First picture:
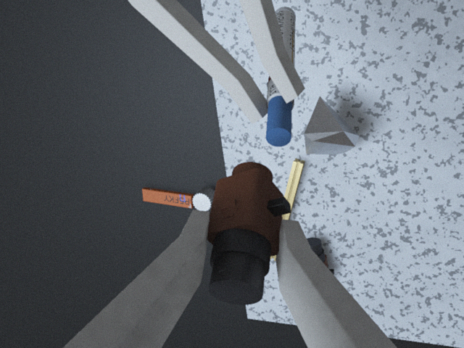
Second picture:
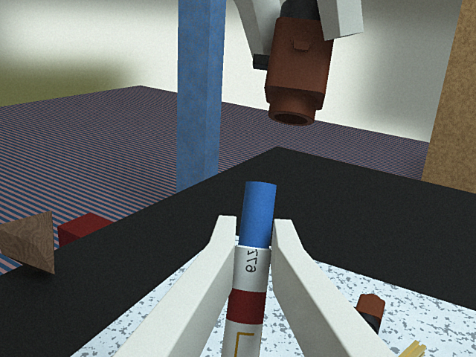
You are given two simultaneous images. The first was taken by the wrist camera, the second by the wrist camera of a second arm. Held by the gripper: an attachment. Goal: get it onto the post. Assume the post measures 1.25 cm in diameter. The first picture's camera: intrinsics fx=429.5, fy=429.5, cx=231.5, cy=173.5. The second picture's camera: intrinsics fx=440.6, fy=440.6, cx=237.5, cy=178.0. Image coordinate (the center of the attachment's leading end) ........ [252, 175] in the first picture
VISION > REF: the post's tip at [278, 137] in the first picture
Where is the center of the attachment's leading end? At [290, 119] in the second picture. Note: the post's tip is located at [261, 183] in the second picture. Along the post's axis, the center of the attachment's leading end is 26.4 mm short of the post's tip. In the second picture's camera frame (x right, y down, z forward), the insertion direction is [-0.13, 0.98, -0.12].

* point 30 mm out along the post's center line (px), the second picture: [269, 112]
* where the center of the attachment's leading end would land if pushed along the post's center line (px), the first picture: [256, 135]
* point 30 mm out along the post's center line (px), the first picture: [276, 183]
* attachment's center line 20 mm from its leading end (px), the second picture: [298, 71]
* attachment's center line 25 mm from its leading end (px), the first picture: [245, 220]
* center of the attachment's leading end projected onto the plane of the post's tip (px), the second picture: [283, 184]
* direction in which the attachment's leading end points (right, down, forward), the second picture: [-0.18, 0.98, -0.13]
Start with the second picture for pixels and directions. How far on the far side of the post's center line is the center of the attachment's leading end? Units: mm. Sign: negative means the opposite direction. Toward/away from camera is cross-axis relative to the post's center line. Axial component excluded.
-6.5
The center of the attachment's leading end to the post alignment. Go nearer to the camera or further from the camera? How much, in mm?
6.5 mm further
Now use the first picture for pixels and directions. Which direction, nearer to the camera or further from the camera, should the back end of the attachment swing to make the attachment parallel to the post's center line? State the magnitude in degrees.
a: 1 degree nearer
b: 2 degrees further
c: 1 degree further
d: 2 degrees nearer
d
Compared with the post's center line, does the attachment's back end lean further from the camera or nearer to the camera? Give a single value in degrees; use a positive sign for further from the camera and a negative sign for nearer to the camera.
2
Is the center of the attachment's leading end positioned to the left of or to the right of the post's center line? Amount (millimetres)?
10.9 mm left
